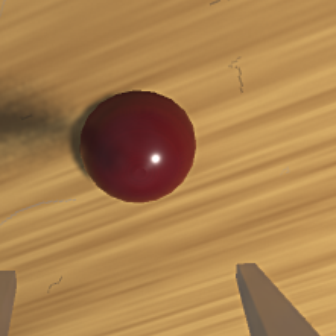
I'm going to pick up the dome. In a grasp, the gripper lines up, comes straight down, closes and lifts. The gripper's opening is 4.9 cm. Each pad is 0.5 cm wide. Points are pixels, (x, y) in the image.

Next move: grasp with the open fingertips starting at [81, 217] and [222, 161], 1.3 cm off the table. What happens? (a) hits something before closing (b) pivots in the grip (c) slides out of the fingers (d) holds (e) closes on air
c
